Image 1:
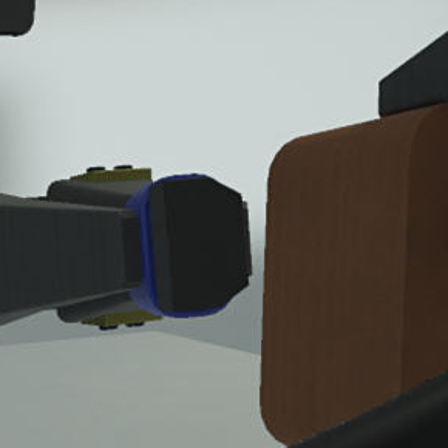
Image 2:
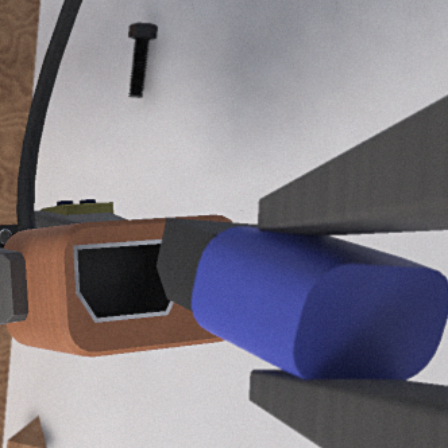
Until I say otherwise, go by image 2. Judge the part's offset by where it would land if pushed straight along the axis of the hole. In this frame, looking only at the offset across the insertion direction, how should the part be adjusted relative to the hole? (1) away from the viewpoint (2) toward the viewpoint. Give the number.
1
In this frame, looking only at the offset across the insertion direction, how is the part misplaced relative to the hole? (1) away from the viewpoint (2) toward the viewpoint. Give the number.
2
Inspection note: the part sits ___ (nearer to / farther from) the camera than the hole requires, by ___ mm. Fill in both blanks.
Nearer to, 2 mm
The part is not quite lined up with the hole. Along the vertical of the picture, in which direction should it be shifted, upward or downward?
Downward
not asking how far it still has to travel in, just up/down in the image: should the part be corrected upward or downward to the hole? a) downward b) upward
a
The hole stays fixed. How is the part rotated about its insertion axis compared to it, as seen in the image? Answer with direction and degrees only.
clockwise 7 degrees
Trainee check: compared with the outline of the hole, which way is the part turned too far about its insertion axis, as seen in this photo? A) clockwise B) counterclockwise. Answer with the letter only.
A
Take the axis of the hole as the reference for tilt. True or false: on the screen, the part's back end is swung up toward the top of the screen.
False
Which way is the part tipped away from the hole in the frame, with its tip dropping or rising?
rising
